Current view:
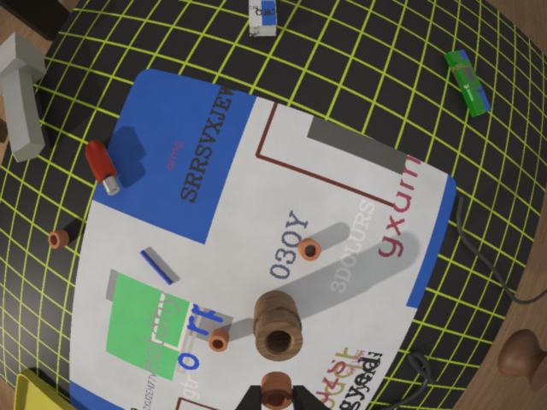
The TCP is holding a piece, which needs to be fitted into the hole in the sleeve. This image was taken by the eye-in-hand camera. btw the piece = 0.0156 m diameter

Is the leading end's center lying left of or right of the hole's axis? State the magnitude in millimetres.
4 mm left

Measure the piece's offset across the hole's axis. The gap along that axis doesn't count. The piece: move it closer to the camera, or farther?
Closer

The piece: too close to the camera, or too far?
Too far
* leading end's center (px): (276, 382)
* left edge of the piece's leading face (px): (261, 383)
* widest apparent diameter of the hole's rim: 26 px
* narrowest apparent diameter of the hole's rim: 22 px
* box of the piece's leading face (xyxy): [261, 371, 291, 392]
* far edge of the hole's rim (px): (280, 353)
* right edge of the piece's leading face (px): (291, 381)
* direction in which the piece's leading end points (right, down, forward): [0.00, -0.06, 1.00]
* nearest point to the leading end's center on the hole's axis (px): (283, 374)
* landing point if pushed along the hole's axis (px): (273, 349)
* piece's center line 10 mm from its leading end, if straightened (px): (277, 393)
